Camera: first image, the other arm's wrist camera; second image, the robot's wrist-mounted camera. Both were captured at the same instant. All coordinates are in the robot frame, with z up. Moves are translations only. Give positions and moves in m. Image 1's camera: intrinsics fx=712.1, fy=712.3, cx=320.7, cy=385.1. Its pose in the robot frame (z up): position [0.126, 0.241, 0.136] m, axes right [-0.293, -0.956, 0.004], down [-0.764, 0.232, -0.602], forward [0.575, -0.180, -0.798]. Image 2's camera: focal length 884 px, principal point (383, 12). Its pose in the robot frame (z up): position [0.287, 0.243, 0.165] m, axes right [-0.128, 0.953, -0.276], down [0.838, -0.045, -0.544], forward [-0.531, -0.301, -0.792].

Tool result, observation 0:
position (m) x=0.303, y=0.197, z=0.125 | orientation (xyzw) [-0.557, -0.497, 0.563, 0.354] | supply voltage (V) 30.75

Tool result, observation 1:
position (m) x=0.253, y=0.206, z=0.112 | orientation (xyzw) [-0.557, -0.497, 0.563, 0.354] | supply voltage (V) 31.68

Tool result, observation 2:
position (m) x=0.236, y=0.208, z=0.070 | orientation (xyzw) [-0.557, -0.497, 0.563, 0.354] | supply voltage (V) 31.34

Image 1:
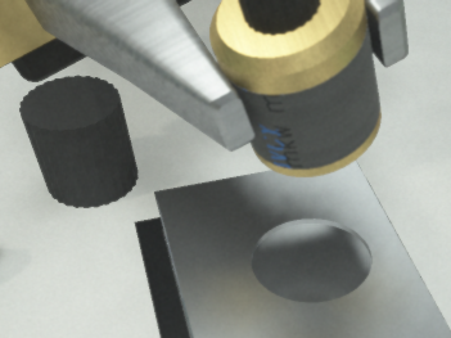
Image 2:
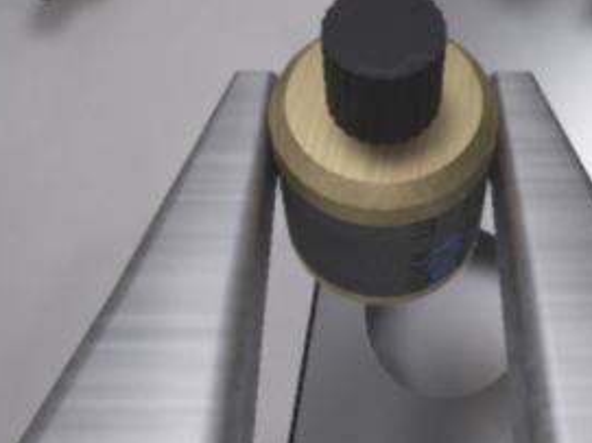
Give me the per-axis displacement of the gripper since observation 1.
x=-0.017, y=0.002, z=-0.042
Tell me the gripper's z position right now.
0.070 m
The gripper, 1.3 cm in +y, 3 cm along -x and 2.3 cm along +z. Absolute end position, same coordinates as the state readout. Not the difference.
x=0.206, y=0.221, z=0.093
